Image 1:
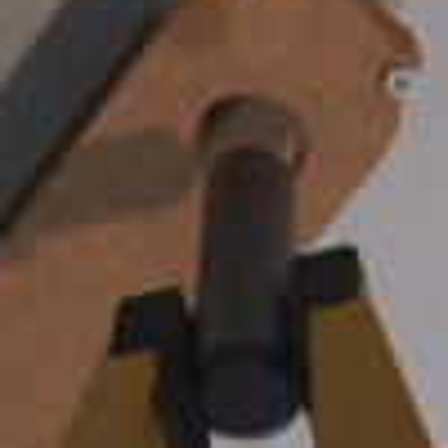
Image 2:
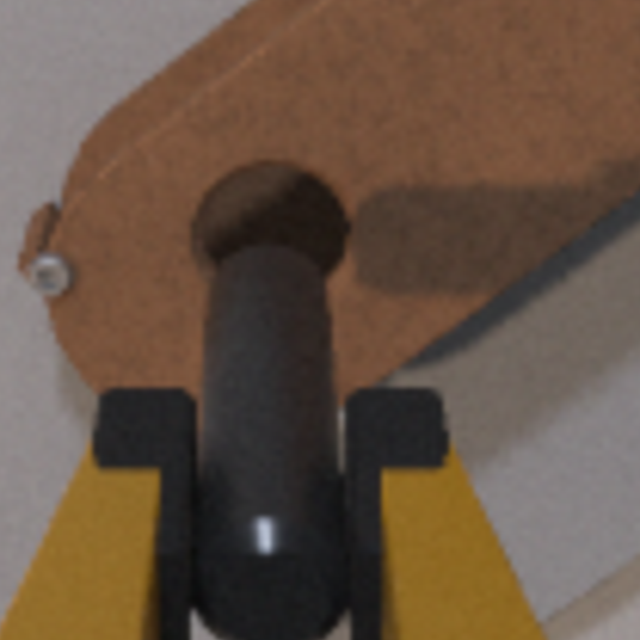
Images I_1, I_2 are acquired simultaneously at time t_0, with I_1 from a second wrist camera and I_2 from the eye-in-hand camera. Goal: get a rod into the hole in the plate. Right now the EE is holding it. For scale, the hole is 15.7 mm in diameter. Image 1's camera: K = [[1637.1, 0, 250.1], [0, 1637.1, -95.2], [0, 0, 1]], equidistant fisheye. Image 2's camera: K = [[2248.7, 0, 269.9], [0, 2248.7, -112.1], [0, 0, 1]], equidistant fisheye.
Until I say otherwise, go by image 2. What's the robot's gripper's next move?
It's lined up and straight, so push it straight in.
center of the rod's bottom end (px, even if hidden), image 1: (249, 183)
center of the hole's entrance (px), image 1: (244, 147)
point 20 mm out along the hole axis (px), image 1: (243, 201)
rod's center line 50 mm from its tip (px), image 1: (247, 357)
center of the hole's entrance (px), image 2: (276, 240)
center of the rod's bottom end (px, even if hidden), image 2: (267, 294)
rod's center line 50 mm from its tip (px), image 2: (270, 541)
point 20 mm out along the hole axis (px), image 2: (277, 315)
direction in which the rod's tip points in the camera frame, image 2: [-0.01, -0.22, 0.98]
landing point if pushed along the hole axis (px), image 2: (267, 241)
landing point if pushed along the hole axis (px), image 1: (249, 144)
